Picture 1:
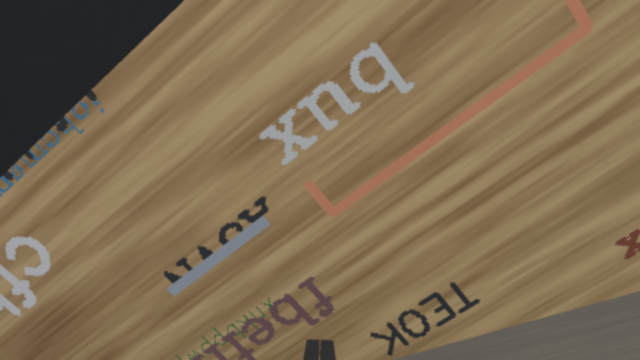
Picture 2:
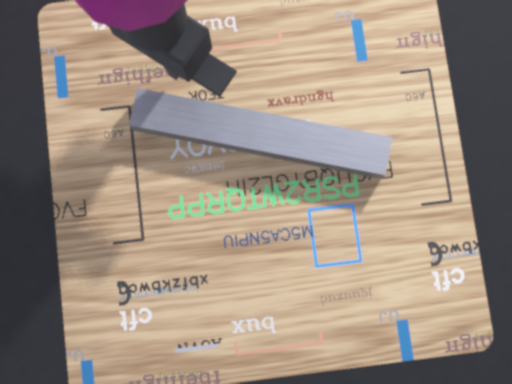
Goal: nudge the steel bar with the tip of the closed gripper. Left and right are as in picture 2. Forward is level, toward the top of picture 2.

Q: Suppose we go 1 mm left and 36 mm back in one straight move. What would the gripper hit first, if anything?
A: The steel bar
